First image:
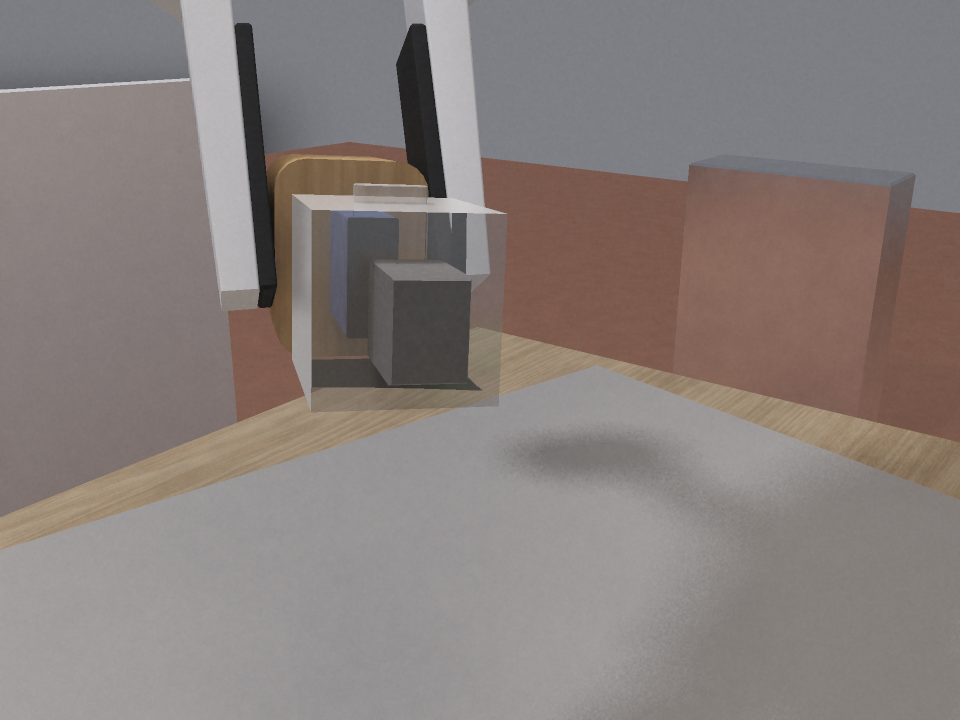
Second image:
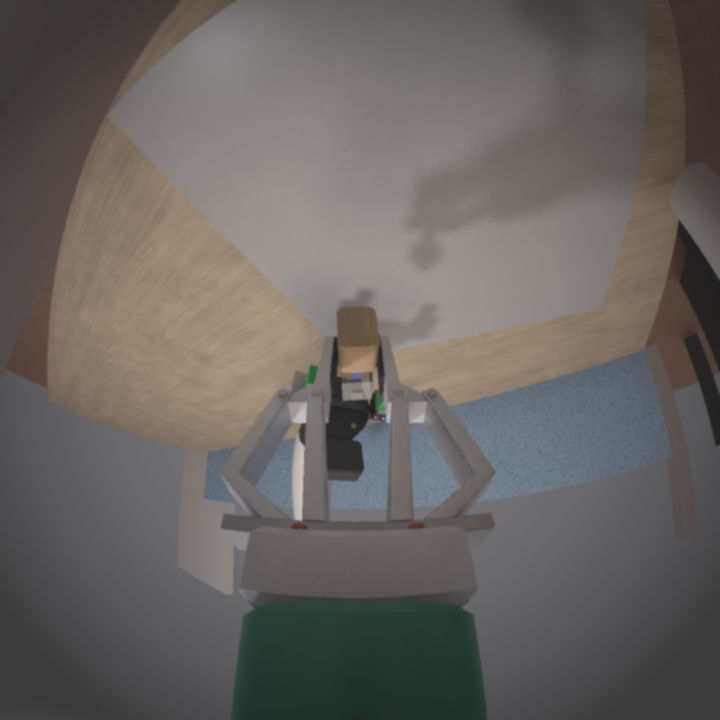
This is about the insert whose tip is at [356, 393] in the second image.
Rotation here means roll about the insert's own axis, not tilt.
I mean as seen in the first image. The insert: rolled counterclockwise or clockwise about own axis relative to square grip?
Clockwise
